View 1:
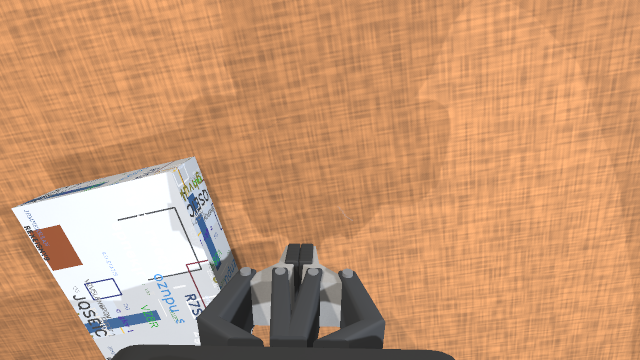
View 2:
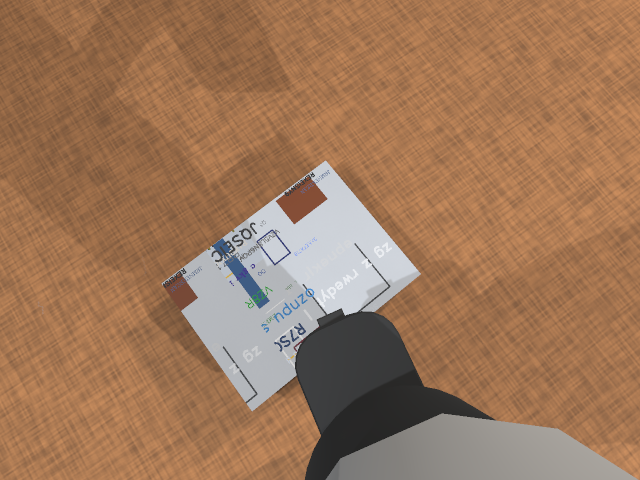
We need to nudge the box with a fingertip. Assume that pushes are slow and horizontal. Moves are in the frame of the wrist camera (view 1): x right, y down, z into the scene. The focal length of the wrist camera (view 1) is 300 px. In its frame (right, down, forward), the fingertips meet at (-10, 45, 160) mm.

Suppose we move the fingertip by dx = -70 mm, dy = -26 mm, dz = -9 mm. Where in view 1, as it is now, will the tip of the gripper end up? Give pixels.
(161, 217)

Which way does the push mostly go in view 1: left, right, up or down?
left

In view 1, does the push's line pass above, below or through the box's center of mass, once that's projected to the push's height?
Above it

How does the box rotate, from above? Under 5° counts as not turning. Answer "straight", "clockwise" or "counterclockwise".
counterclockwise
